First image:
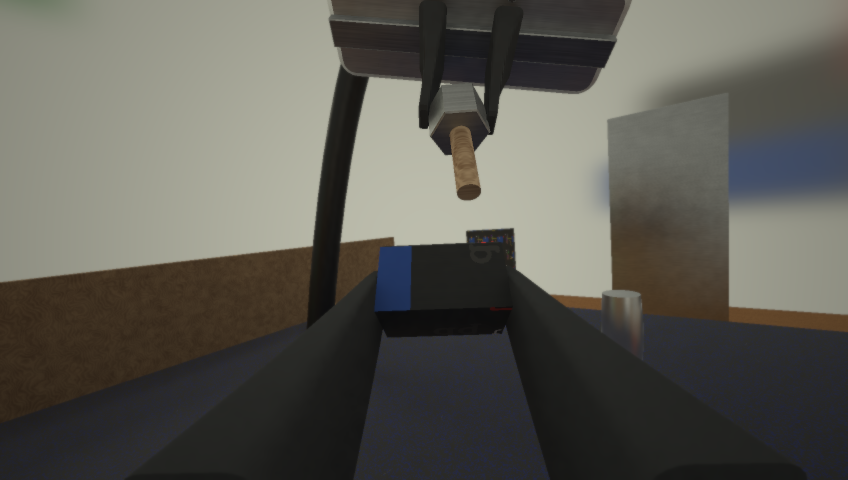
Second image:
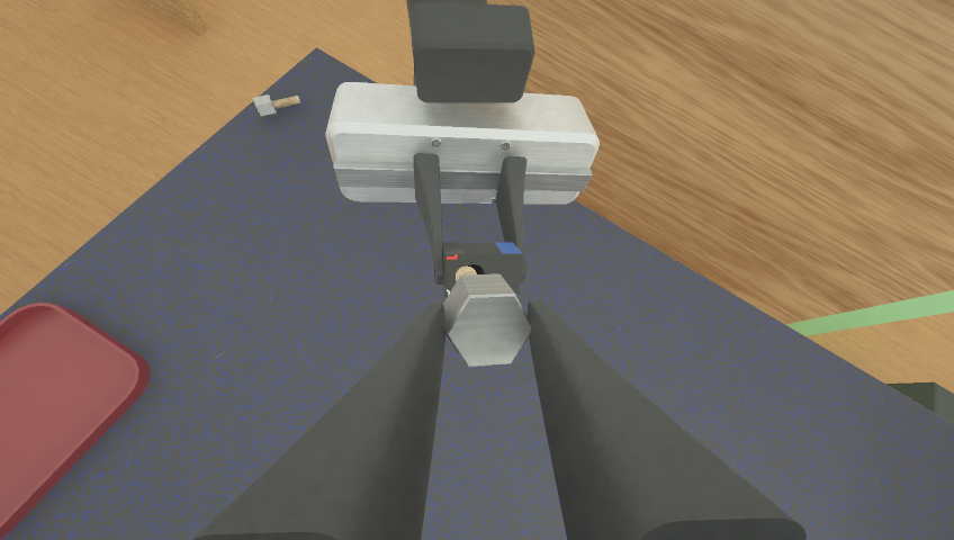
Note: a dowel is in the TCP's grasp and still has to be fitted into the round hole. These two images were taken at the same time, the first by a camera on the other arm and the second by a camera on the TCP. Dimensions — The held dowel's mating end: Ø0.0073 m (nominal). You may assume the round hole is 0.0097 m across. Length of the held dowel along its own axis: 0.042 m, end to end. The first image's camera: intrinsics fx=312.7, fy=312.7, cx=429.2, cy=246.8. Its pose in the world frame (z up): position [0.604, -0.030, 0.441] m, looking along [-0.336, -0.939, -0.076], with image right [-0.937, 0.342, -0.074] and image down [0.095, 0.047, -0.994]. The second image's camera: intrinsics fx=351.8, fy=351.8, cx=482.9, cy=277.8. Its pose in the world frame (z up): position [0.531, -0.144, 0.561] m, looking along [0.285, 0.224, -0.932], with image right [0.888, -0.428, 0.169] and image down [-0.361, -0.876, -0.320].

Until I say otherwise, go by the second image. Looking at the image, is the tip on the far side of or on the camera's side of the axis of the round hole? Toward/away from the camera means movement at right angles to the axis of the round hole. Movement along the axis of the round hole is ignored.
Camera's side
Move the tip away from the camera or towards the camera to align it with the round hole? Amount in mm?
8.1 mm away
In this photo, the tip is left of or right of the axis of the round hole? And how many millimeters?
2.5 mm left
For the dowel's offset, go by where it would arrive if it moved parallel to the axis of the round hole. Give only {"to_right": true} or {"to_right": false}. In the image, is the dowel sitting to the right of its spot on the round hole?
{"to_right": false}
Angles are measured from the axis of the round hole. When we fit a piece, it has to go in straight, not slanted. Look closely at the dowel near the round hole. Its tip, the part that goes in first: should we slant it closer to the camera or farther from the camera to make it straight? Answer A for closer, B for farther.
A
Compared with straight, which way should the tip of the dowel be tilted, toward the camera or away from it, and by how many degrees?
Toward the camera, 2°
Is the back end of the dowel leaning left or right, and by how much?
Right, 2°
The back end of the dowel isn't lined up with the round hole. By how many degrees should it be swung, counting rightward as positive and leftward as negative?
-2°
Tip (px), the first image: (469, 192)
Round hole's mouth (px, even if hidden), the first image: (455, 259)
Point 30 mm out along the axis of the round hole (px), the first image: (450, 184)
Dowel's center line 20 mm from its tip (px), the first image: (462, 147)
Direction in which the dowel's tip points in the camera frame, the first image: [0.05, 0.85, -0.53]
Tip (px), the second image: (466, 276)
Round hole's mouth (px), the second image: (473, 276)
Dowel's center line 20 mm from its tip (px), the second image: (475, 297)
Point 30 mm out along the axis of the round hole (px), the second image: (484, 308)
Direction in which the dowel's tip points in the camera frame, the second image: [-0.18, -0.31, 0.93]
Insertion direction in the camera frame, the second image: [-0.15, -0.35, 0.93]
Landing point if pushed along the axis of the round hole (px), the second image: (460, 259)
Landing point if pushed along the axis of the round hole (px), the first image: (475, 245)
